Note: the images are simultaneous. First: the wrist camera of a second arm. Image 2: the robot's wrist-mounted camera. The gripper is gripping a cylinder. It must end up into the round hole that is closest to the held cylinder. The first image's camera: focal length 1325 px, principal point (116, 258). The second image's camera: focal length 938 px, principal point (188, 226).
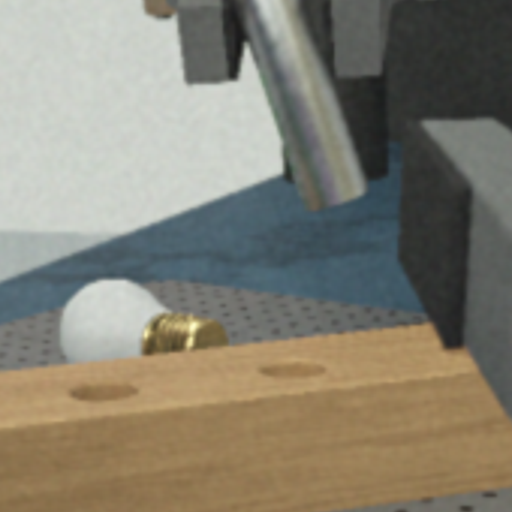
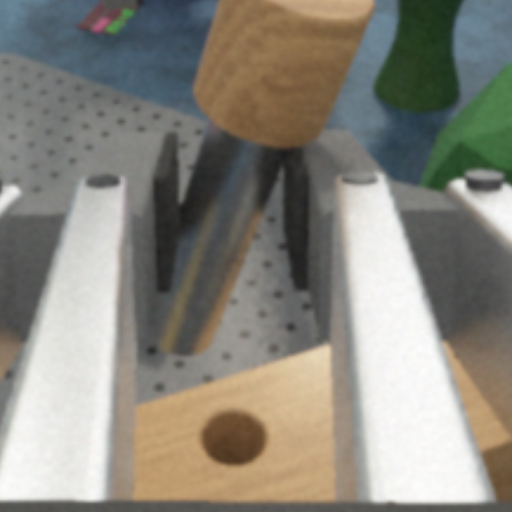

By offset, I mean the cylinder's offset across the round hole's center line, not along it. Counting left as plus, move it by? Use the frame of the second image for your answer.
-10.3 mm
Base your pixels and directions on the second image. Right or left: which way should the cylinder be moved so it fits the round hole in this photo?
right
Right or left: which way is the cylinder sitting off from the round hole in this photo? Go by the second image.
left
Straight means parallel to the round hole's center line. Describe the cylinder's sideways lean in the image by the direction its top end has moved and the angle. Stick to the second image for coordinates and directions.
Right, 16°
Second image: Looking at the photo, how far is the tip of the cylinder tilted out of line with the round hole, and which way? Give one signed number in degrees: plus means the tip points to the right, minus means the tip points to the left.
-16°
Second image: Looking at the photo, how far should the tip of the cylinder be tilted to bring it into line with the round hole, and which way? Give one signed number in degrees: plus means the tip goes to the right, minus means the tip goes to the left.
16°
